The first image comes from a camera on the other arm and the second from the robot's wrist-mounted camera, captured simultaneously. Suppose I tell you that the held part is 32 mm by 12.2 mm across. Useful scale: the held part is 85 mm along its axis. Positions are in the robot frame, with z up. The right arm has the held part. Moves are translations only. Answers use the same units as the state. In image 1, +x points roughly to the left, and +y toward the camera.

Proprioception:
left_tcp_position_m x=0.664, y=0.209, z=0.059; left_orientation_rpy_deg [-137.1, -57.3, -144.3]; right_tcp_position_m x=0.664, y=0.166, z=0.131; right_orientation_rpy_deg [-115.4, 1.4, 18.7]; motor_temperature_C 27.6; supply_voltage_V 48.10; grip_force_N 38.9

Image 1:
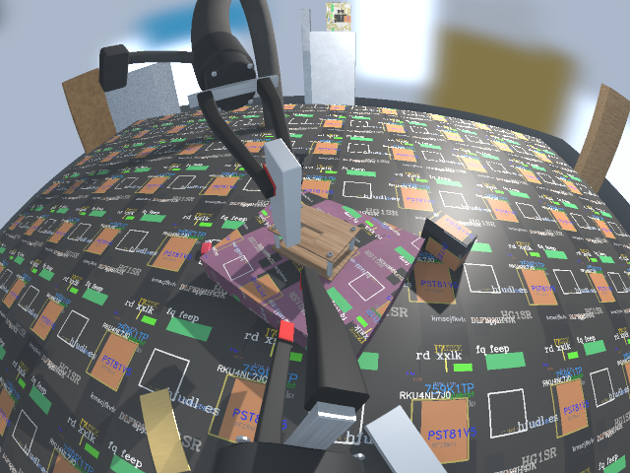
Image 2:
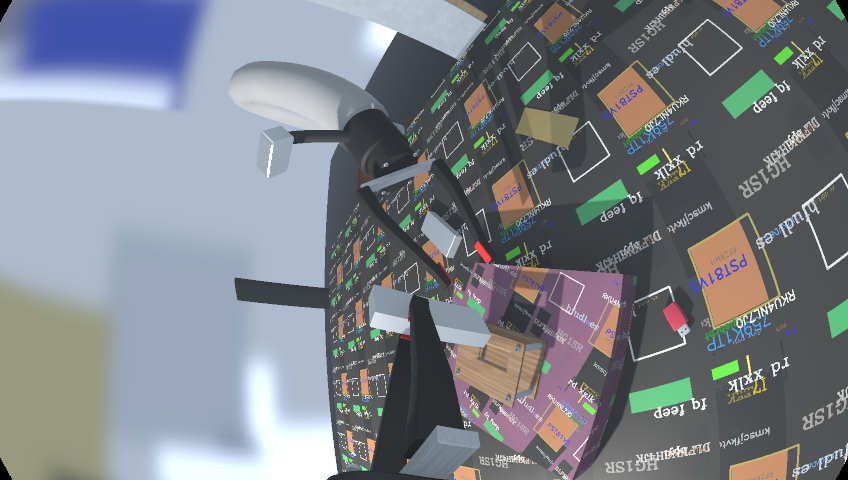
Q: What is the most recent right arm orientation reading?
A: [-115.4, 1.4, 18.7]
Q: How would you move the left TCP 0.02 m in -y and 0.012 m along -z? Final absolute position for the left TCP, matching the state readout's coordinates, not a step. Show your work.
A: Now at x=0.664, y=0.209, z=0.059
Move by x=0.000, y=-0.020, z=-0.012
x: 0.664 + 0.000 = 0.664
y: 0.209 - 0.020 = 0.189
z: 0.059 - 0.012 = 0.047
=> x=0.664, y=0.189, z=0.047
